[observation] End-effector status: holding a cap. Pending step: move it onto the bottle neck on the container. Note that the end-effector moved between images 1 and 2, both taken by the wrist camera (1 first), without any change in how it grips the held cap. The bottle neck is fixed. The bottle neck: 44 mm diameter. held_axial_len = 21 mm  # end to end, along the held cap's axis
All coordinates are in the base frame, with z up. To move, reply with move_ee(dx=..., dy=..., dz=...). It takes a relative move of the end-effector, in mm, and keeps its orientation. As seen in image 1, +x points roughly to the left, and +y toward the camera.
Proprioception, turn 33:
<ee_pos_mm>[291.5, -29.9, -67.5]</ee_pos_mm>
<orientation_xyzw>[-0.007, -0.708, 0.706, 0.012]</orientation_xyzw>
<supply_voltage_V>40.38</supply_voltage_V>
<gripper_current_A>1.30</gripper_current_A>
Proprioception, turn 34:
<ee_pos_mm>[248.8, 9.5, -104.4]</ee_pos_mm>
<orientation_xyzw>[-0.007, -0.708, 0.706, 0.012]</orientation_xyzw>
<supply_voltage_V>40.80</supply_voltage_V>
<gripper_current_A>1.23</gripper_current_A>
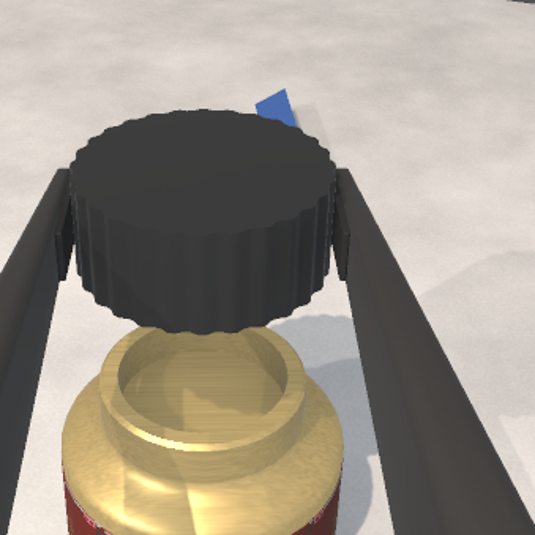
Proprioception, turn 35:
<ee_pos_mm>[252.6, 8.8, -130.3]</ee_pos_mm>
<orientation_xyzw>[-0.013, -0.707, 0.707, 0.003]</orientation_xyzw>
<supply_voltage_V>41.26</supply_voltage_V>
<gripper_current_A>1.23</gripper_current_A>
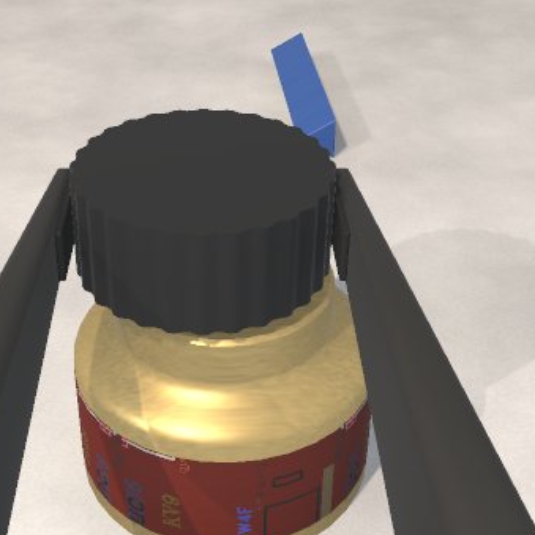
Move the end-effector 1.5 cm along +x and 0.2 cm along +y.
move_ee(dx=15.0, dy=2.0, dz=0.0)
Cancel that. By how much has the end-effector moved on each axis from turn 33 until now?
[-38.9, 38.7, -62.8]
